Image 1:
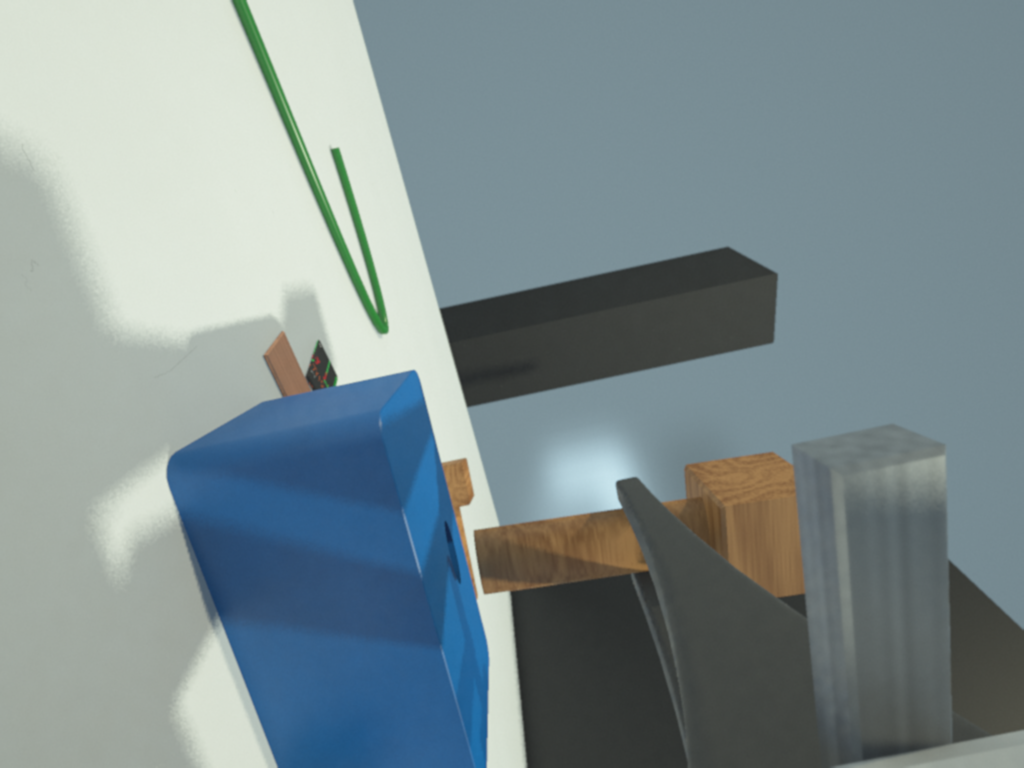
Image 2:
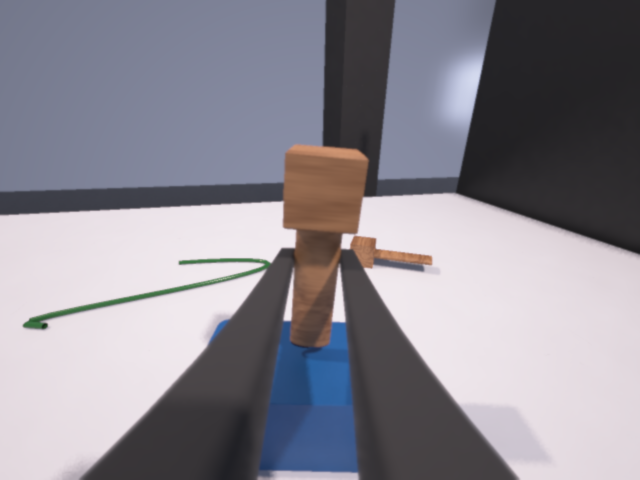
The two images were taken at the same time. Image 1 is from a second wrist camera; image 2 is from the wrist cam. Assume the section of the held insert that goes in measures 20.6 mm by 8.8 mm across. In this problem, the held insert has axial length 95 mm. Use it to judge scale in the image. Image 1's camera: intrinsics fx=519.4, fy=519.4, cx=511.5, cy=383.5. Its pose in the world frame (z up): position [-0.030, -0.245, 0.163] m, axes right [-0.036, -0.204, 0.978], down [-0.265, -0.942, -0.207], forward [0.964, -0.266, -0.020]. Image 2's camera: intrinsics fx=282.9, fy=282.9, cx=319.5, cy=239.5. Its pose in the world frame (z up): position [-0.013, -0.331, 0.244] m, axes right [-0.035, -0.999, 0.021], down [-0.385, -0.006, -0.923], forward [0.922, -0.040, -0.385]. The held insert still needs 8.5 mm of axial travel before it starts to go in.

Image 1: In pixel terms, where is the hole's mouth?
[452, 552]

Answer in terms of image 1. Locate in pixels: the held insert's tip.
[479, 562]

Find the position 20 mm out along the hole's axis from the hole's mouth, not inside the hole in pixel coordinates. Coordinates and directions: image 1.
[516, 539]

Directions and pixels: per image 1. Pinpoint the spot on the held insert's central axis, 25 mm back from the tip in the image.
[564, 550]

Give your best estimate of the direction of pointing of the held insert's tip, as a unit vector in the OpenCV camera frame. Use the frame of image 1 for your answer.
[-0.99, 0.15, 0.01]

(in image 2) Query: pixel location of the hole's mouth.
[310, 342]

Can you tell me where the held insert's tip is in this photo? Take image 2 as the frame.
[309, 340]

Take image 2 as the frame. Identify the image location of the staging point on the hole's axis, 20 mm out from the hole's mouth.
[310, 312]

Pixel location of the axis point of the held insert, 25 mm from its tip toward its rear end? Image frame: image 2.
[313, 300]

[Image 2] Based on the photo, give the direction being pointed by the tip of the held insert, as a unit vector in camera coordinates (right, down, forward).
[-0.08, 0.92, 0.38]

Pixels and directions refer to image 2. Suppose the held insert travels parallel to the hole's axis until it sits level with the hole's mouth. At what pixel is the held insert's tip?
[309, 353]

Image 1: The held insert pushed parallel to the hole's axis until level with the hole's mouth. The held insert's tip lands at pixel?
[450, 568]

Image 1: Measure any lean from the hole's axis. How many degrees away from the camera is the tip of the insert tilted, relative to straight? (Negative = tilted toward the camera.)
-2°

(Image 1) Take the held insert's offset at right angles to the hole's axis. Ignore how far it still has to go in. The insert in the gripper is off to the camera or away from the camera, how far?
To the camera, 7 mm.

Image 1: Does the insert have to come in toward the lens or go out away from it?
out

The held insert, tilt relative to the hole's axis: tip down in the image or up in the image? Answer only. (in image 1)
Up

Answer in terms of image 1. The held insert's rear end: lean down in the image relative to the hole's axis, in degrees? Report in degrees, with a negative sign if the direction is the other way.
+3

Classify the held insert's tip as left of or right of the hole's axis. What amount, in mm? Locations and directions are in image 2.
0 mm

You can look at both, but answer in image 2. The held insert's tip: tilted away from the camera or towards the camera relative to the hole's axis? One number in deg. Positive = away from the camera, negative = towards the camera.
0
